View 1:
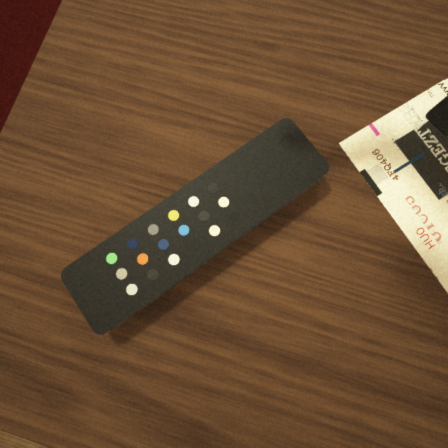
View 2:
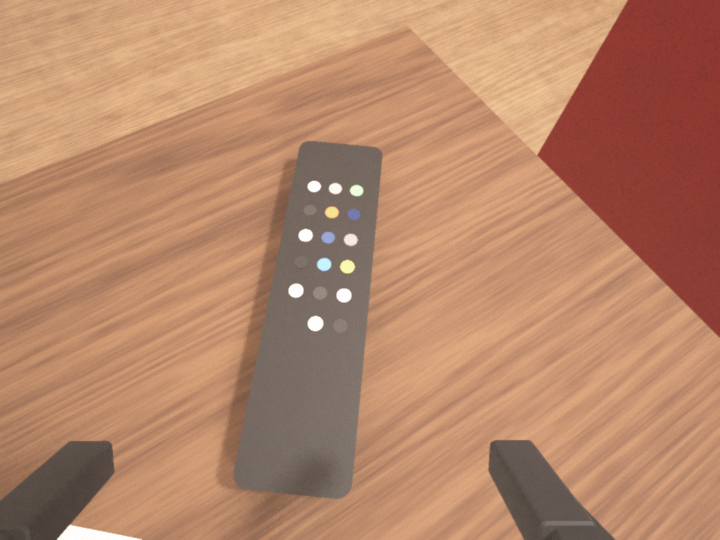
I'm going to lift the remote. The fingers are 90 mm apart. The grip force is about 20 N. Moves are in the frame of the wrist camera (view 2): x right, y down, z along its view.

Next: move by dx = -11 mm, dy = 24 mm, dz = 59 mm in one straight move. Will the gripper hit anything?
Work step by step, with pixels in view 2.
Path of the gripper's tip: [303, 457] to [296, 452]
Height above the table: 105 mm to 41 mm
Nothing is in the way.
Answer: No.
